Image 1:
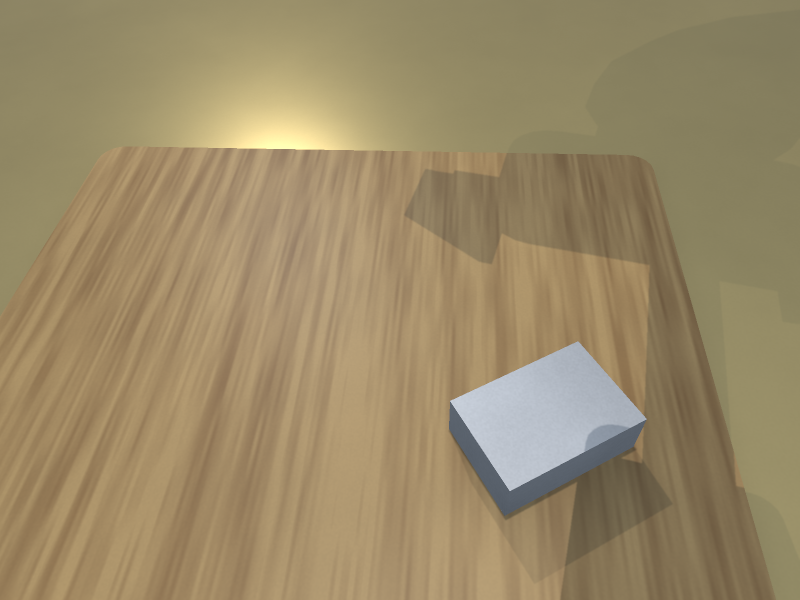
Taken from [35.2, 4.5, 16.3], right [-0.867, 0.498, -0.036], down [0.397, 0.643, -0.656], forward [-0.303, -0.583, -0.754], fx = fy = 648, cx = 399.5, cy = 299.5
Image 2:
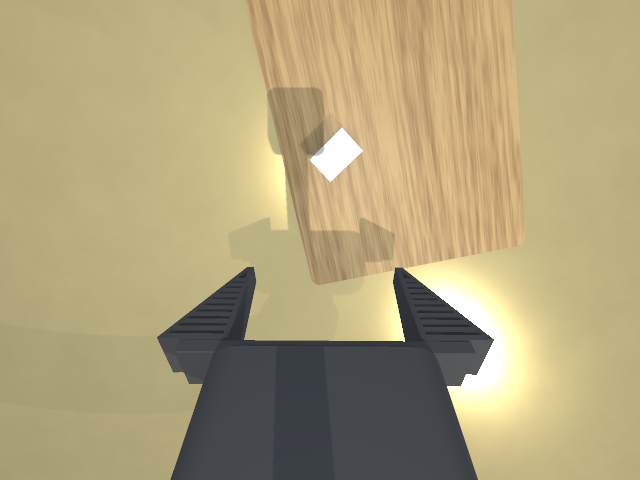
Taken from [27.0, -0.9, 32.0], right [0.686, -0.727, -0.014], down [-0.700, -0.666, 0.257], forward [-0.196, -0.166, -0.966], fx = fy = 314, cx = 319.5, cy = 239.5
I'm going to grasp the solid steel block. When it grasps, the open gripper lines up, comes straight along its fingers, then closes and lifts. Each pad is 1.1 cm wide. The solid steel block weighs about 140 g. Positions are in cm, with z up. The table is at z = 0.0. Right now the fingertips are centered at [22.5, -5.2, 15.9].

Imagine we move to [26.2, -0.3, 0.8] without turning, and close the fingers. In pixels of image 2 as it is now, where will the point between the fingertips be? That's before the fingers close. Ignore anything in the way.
[314, 158]

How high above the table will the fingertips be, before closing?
0.8 cm

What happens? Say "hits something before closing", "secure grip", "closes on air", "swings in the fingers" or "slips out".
hits something before closing
